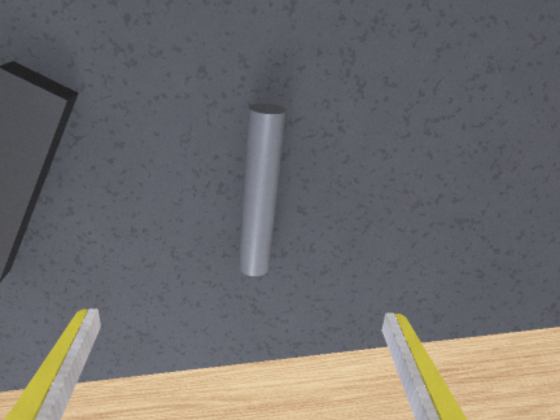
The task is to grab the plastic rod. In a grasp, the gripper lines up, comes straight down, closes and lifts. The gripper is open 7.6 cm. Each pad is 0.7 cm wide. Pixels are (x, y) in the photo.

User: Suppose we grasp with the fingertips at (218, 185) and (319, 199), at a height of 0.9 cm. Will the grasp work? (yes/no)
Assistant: yes
